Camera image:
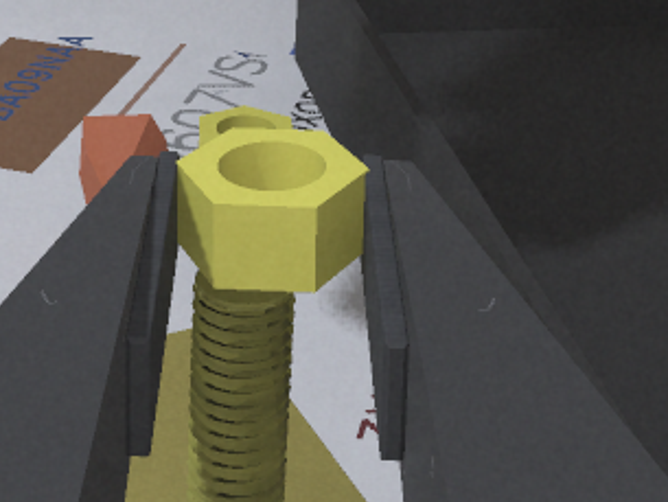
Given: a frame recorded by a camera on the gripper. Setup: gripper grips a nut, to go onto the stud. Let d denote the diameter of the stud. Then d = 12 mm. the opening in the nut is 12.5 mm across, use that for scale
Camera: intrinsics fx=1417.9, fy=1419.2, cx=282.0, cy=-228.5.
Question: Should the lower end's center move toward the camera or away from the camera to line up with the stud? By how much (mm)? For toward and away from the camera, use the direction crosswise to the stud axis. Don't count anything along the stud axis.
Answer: 1.6 mm toward
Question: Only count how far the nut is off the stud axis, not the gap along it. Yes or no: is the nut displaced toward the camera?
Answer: No
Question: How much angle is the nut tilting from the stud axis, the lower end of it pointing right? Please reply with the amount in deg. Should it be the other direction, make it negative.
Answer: 2
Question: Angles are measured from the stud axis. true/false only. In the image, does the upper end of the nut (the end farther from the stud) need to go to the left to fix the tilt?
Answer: false
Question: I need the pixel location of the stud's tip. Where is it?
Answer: (244, 277)
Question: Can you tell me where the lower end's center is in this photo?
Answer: (271, 247)
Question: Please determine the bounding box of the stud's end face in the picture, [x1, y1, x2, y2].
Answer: [194, 250, 294, 305]
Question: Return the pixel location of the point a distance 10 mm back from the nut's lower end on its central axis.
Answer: (271, 166)
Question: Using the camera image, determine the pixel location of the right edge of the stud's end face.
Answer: (294, 279)
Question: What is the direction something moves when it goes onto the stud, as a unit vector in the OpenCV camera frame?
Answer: [-0.04, 0.98, 0.20]
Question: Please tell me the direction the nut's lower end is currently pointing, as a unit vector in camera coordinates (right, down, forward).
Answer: [0.00, 0.98, 0.18]
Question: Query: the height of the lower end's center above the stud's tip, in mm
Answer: 2.9
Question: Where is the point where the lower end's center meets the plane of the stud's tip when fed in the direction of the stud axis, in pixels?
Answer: (270, 270)
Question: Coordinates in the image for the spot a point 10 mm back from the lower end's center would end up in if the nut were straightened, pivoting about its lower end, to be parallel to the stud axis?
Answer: (275, 167)
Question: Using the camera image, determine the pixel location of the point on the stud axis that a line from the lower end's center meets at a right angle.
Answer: (245, 254)
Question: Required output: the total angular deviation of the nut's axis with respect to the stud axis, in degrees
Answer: 3
